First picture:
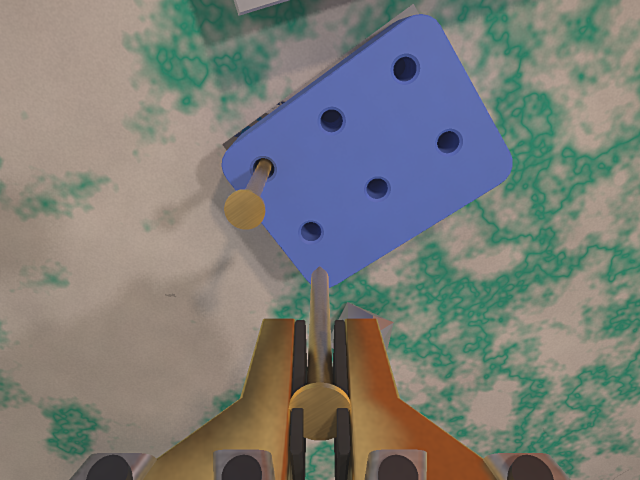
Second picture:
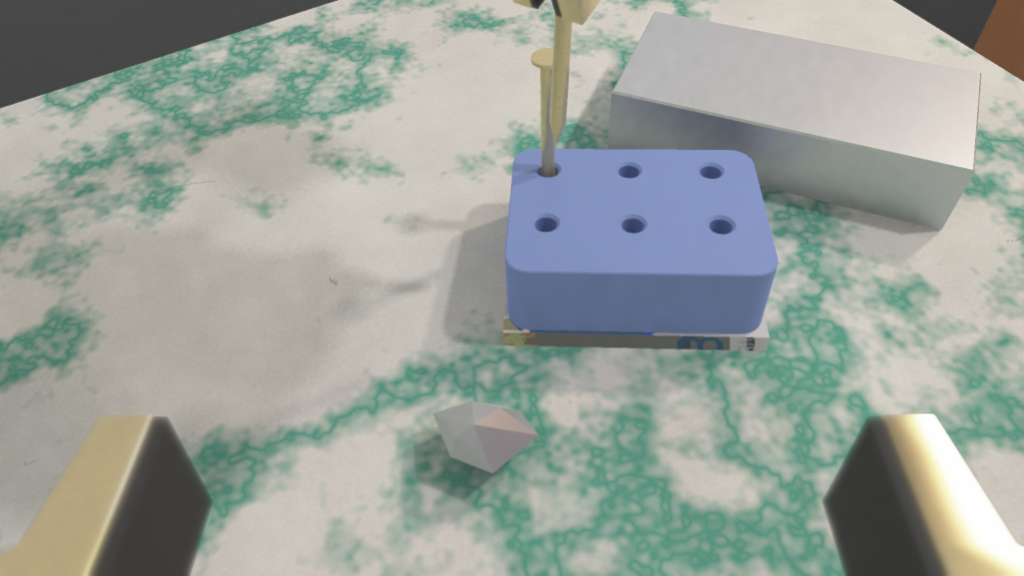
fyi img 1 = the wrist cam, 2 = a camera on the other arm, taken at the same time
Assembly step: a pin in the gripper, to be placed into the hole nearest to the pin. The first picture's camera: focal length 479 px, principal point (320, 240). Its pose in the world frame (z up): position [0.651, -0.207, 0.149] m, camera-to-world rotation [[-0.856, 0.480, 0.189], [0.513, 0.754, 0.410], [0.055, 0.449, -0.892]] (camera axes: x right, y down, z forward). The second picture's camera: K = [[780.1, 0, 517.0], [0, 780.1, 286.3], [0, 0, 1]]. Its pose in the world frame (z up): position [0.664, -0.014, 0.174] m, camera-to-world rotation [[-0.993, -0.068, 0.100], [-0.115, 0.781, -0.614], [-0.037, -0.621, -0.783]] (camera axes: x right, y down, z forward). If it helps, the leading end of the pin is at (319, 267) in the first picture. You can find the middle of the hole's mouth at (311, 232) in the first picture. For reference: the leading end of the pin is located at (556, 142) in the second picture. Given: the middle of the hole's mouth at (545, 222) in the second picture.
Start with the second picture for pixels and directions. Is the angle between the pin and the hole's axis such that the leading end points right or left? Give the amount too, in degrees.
2 deg left

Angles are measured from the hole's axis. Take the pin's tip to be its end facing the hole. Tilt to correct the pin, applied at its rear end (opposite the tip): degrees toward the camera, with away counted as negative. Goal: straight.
3°

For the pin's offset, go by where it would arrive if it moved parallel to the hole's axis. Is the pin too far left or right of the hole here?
right

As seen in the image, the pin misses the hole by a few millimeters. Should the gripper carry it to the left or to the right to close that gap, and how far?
To the left, 2.7 mm

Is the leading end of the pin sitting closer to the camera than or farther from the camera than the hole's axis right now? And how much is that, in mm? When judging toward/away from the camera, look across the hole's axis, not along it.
0.6 mm closer
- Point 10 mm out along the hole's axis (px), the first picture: (310, 246)
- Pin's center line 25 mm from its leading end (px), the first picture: (319, 316)
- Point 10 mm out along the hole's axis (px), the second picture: (545, 192)
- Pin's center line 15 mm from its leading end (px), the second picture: (559, 84)
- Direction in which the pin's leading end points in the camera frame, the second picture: [-0.01, 0.73, 0.68]
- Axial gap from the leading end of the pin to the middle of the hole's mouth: 25.6 mm
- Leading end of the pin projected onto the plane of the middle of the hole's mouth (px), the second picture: (556, 223)
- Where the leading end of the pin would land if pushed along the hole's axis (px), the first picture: (319, 228)

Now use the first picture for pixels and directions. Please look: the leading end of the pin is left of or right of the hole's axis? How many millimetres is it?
2.5 mm right
